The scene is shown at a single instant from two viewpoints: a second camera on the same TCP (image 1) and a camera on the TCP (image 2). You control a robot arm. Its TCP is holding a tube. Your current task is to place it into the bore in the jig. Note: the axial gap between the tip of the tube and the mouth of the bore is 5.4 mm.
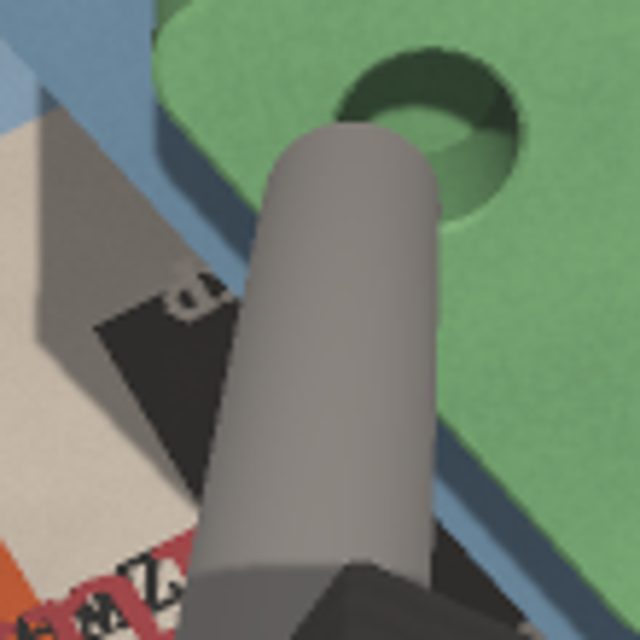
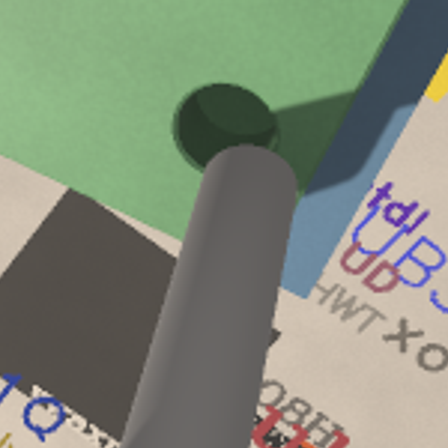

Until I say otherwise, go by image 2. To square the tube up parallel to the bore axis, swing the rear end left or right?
left
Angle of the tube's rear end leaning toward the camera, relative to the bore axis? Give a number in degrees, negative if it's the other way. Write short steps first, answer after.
If it were straight, the tube would be seen about 30° from end-on
It's seen about 36° from end-on
Its rear end leans 36 - 30 = 6° away from the camera, so its tip points toward the camera
Final answer: -6
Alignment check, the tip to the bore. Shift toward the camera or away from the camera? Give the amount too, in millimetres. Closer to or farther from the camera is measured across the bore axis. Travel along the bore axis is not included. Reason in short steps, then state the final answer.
Image 2: tip at [250, 185], bore at [225, 131]
Image 1: tip at [351, 205], bore at [428, 142]
Let g be the gap along the axis, d the offset away from image 2's camera, and s the offset to the right in image 2
s ≈ 4.8 mm
In image 2 it looks 4.5 mm out along the axis: 0.47 g + 0.88 d - 0.03 s = 4.5
In image 1 it looks 2.6 mm out along the axis: 0.41 g - 0.77 d + 0.48 s = 2.6
Solving: g = 5.3 mm, d = 2.4 mm
Final answer: toward, 2.4 mm
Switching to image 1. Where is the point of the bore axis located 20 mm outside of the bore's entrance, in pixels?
[460, 291]
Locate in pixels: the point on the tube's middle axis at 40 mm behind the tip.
[310, 568]
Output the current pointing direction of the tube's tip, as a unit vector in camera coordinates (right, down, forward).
[0.00, -0.21, 0.98]
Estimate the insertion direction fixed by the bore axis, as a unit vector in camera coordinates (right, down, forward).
[-0.10, -0.24, 0.97]
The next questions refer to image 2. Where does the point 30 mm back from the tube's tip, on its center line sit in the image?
[204, 369]
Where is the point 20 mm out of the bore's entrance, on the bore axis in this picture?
[190, 217]
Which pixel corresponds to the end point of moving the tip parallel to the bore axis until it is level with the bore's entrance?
[257, 163]
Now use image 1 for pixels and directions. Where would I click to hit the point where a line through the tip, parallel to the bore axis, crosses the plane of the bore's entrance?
[346, 168]
